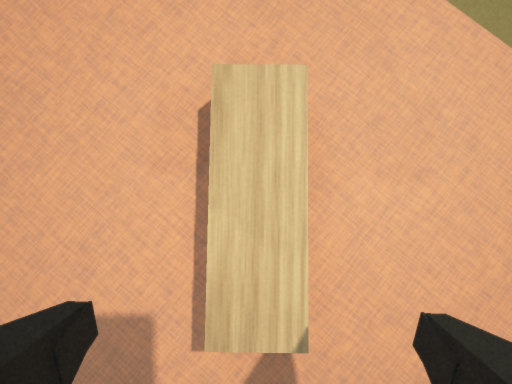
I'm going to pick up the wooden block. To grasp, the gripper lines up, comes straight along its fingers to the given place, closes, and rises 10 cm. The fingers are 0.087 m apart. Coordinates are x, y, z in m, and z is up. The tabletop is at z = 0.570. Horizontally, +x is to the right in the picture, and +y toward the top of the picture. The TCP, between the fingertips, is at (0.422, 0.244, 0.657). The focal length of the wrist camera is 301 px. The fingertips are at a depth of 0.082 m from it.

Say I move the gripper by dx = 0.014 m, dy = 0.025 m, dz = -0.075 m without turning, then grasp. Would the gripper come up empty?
No.
